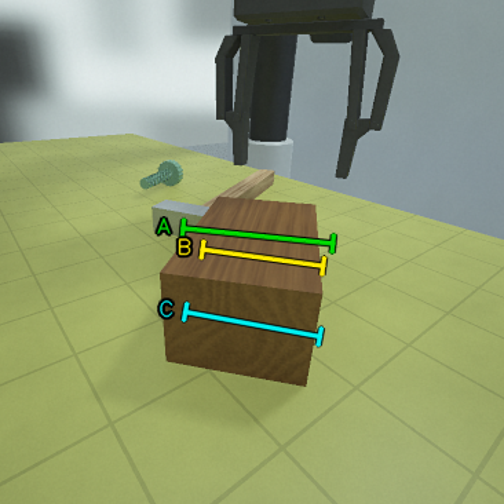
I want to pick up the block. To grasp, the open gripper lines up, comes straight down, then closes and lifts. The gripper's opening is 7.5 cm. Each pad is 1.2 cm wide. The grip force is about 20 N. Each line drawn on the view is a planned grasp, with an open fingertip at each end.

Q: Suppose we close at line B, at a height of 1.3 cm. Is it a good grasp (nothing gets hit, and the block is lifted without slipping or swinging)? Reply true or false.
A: true
